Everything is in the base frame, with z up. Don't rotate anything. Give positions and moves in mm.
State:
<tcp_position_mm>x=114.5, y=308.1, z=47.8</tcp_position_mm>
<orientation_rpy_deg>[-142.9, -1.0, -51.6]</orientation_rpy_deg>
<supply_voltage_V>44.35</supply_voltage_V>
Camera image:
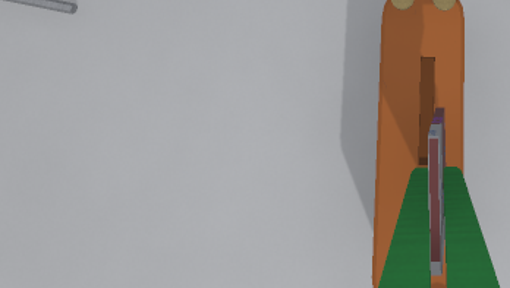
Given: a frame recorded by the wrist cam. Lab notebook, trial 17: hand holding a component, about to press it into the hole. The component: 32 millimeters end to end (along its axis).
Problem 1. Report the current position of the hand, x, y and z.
x=114.5, y=308.1, z=47.8
